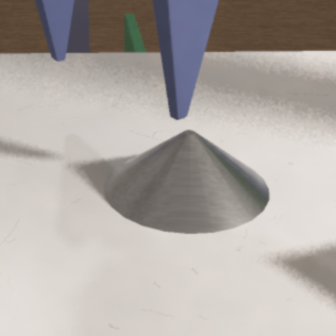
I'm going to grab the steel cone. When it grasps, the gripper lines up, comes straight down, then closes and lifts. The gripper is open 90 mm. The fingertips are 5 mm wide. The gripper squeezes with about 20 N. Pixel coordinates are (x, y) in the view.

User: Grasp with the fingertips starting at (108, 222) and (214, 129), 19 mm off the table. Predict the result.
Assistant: It slips out of the fingers as they lift.
